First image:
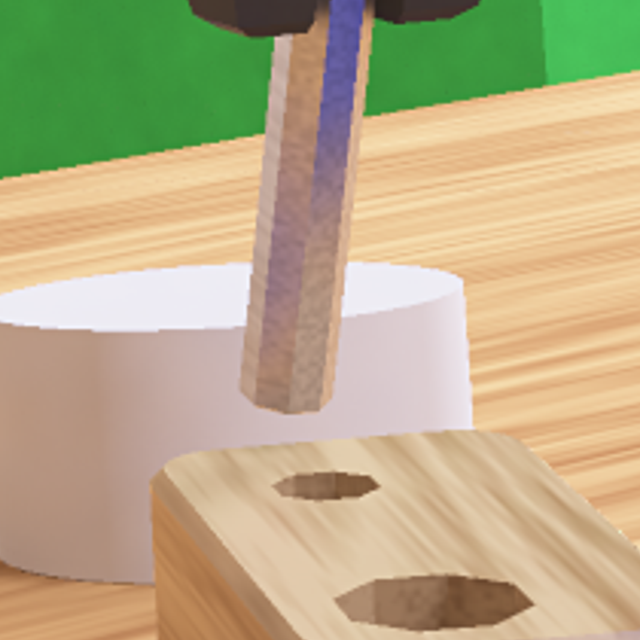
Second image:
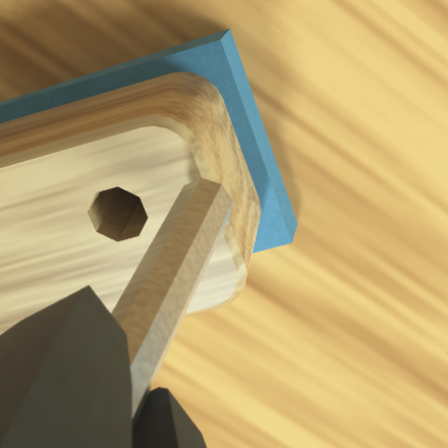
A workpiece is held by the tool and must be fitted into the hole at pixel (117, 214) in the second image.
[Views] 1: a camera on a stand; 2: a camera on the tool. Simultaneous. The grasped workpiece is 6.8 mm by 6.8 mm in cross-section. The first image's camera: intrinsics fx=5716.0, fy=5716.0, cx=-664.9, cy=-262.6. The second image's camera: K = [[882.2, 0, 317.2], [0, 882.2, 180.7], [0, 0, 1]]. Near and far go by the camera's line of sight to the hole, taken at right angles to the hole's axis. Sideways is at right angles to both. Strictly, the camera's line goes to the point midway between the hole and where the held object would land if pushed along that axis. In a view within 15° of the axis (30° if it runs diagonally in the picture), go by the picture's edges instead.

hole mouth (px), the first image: [326, 486]
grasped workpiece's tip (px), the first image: [285, 397]
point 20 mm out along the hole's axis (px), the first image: [314, 231]
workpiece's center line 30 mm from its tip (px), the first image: [322, 40]
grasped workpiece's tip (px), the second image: [207, 200]
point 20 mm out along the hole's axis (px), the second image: [75, 285]
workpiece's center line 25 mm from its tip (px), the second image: [144, 322]
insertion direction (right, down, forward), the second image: [0.04, -0.38, 0.92]
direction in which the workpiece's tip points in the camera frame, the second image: [0.17, -0.51, 0.84]
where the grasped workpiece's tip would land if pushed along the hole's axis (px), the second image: [211, 190]
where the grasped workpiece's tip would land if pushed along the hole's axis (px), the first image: [287, 441]
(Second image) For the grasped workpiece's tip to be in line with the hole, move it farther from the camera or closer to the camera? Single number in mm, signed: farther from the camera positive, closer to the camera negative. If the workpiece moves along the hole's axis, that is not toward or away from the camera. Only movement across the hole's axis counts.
+9
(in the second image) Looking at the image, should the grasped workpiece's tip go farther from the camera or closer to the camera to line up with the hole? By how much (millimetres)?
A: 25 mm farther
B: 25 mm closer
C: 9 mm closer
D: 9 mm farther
D
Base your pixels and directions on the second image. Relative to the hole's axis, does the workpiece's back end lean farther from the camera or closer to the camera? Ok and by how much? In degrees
farther, 11 degrees
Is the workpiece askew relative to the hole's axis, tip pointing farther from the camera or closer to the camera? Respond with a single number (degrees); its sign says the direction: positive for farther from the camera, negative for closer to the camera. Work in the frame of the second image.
-11
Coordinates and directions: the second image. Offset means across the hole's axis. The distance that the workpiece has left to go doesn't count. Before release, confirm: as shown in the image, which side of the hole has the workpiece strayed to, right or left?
Right
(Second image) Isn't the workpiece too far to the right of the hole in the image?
Yes
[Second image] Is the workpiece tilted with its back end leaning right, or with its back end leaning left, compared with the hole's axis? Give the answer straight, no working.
left
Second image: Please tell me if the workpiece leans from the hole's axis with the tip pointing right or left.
right
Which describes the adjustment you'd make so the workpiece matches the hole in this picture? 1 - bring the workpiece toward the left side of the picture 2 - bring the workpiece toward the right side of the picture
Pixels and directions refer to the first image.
2
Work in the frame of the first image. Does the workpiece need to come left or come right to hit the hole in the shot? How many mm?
Right, 3 mm
